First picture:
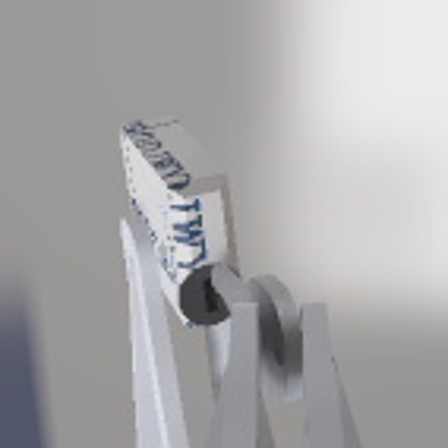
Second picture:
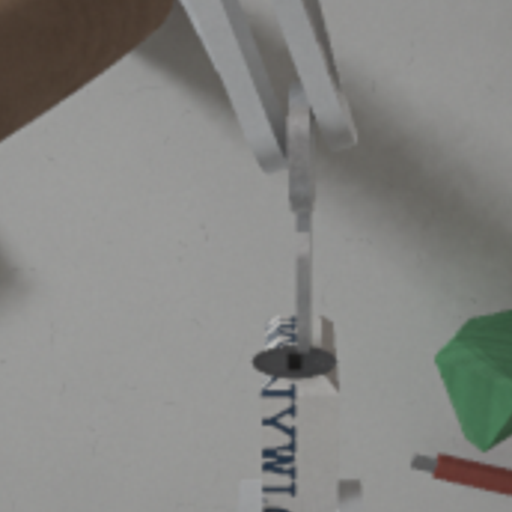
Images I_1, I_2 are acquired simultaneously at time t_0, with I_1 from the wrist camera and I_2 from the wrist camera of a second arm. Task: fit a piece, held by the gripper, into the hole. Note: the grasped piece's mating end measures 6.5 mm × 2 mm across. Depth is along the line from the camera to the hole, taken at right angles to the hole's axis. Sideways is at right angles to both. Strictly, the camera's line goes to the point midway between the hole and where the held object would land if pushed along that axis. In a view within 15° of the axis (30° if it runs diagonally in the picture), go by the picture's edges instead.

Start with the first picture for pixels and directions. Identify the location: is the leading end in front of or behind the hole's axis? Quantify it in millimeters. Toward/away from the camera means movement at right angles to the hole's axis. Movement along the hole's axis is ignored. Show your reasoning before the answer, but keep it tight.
The first picture: leading end at (216, 276), hole at (211, 294)
The second picture: leading end at (303, 350), hole at (294, 361)
Let g be the gap along the axis, d the offset away from the first picture's camera, and s the offset to the right in the first picture
s ≈ 2.8 mm
In the first picture it looks -2.1 mm out along the axis: 0.51 g + 0.86 d - 0.01 s = -2.1
In the second picture it looks 1.6 mm out along the axis: 0.92 g - 0.36 d + 0.17 s = 1.6
Solving: g = 0.2 mm, d = -2.5 mm
Answer: in front, 2.5 mm

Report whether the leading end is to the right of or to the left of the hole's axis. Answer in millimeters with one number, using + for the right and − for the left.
2.8

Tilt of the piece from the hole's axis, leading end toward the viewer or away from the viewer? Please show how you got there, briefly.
If it were straight, the piece would be seen about 30° from end-on
It's seen about 25° from end-on
Its tail end leans 30 - 25 = 5° toward the viewer, so its leading end points away from the viewer
Answer: away

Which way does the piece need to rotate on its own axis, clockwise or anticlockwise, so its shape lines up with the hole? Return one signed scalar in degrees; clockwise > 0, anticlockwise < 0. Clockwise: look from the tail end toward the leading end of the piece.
-4

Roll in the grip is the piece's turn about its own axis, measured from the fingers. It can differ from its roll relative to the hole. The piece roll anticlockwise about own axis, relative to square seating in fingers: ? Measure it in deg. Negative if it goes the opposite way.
3
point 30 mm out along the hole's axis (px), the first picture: (268, 373)
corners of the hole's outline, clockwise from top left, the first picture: (202, 279), (214, 276), (219, 309), (207, 312)
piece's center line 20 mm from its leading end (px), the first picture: (252, 314)
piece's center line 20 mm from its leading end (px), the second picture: (303, 219)
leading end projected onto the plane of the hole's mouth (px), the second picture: (303, 352)
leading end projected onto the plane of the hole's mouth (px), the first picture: (216, 275)
